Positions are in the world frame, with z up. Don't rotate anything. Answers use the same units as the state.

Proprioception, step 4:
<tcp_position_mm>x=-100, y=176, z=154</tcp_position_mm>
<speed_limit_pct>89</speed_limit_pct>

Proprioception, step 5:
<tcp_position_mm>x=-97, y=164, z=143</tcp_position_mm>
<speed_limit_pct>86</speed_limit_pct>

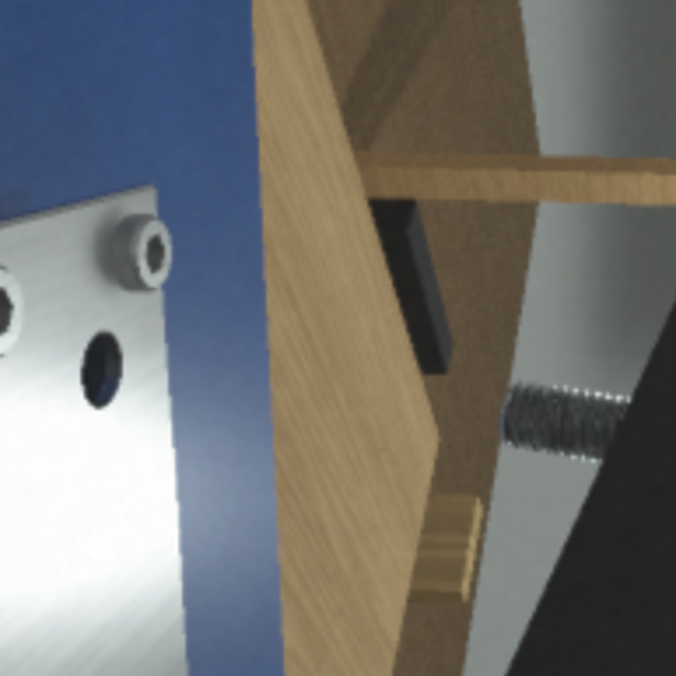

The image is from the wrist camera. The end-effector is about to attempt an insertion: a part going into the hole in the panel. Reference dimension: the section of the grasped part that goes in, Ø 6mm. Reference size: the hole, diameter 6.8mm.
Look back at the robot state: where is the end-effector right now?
x=-97, y=164, z=143
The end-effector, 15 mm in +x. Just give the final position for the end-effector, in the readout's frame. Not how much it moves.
x=-82, y=164, z=143
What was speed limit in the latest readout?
86%
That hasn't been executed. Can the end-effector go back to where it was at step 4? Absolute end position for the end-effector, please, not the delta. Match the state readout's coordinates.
x=-100, y=176, z=154
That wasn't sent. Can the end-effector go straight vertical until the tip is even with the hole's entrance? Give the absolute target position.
x=-97, y=164, z=108
